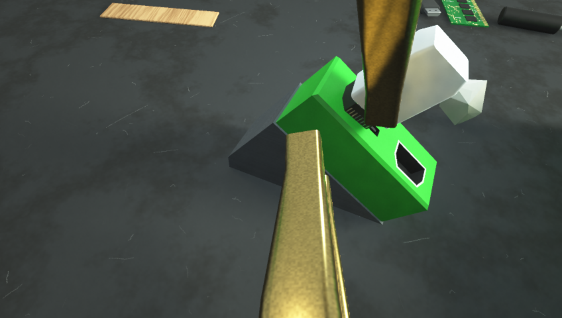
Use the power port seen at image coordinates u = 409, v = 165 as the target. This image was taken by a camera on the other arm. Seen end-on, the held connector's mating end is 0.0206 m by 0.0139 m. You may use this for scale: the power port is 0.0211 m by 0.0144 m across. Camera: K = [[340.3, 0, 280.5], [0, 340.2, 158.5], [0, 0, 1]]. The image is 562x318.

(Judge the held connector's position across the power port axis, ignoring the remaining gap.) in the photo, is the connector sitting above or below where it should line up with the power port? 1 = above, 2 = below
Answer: 1
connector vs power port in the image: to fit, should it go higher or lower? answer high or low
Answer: low
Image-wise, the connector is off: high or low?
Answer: High
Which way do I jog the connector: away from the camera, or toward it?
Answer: away
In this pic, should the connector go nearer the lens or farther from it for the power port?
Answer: Farther
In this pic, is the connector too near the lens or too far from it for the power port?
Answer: Too near
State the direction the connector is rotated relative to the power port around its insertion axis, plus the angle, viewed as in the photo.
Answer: counterclockwise, 7°
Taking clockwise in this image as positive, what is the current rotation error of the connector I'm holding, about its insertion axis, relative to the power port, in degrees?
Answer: -7°
